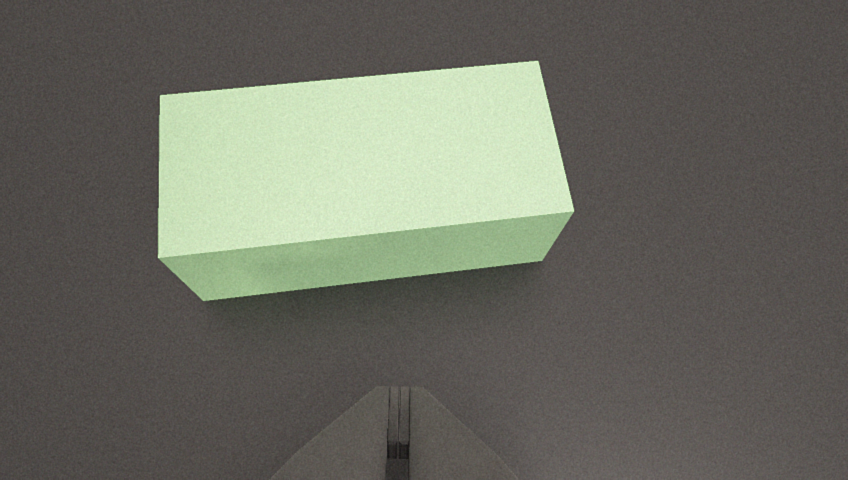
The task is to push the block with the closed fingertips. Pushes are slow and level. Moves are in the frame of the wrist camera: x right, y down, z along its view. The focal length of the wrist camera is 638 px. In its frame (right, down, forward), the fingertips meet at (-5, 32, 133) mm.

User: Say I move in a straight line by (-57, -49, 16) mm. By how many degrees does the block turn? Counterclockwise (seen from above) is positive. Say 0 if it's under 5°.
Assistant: -23

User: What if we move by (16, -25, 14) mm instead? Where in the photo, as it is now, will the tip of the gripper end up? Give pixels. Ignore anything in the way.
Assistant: (472, 269)

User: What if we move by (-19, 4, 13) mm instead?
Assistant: (317, 398)

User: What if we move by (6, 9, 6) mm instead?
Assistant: (428, 429)
